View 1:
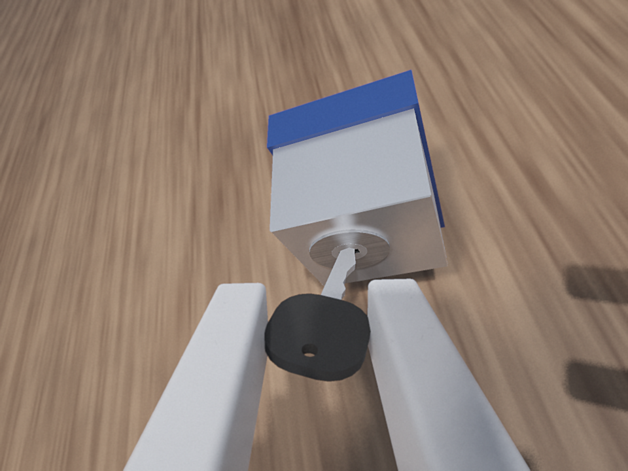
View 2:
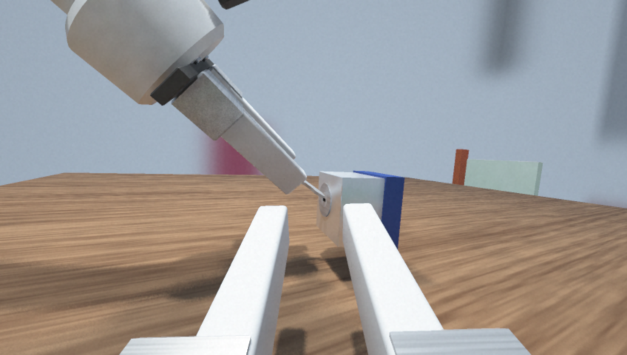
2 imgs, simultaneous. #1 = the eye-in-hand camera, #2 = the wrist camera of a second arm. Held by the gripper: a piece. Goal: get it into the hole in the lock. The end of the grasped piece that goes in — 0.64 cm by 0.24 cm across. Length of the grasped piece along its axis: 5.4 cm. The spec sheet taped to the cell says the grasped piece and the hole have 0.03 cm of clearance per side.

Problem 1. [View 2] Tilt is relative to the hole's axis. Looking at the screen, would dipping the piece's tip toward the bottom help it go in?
No
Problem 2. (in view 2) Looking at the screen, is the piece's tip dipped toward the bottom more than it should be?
Yes
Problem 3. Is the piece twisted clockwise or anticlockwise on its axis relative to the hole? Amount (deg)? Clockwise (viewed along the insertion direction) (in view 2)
clockwise, 21°
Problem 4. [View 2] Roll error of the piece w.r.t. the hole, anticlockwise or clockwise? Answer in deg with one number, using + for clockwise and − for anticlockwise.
21
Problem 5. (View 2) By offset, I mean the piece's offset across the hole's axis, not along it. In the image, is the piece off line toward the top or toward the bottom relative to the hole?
Toward the top
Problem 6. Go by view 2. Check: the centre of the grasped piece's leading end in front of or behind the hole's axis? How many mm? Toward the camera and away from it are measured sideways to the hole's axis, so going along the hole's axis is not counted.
in front, 1.9 mm
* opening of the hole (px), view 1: (349, 252)
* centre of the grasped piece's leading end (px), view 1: (351, 251)
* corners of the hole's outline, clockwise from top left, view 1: (338, 252), (357, 248), (360, 252), (341, 255)
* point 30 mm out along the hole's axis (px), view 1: (355, 338)
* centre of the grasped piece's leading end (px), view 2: (323, 197)
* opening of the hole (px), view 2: (324, 199)
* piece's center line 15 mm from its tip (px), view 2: (309, 186)
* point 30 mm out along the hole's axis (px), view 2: (288, 199)
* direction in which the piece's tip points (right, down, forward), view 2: [0.78, 0.59, 0.21]
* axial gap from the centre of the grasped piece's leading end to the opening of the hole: 1.0 mm
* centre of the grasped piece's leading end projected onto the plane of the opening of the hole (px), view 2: (324, 197)
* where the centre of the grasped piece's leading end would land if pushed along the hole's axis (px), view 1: (351, 248)
